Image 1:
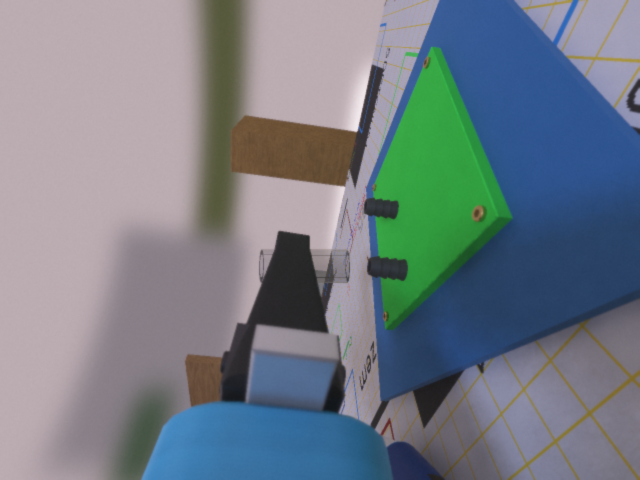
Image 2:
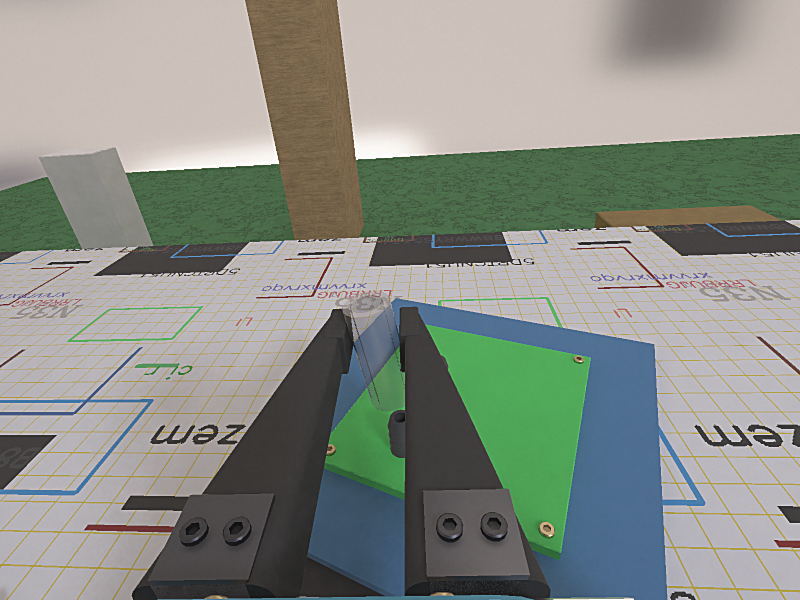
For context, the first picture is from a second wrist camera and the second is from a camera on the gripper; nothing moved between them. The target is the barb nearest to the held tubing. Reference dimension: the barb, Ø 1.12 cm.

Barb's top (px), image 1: (369, 266)
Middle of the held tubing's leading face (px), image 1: (347, 266)
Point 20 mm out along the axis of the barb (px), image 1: (330, 261)
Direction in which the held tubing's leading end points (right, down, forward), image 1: [1.00, 0.00, 0.01]
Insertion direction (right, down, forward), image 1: [0.99, 0.12, 0.07]
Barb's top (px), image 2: (400, 417)
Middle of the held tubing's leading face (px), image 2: (392, 395)
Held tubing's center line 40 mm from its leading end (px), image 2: (368, 312)
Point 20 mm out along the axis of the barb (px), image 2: (396, 379)
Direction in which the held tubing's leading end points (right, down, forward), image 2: [0.19, 0.85, 0.49]
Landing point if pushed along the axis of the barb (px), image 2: (394, 415)
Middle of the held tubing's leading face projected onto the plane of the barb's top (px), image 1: (367, 268)
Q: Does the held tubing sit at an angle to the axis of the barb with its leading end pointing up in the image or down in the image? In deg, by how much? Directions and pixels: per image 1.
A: Up, 6°
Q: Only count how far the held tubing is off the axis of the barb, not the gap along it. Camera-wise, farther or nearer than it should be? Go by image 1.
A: Farther
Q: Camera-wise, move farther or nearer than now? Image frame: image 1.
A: Nearer
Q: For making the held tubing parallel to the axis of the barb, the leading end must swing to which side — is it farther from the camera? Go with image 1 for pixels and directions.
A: Yes
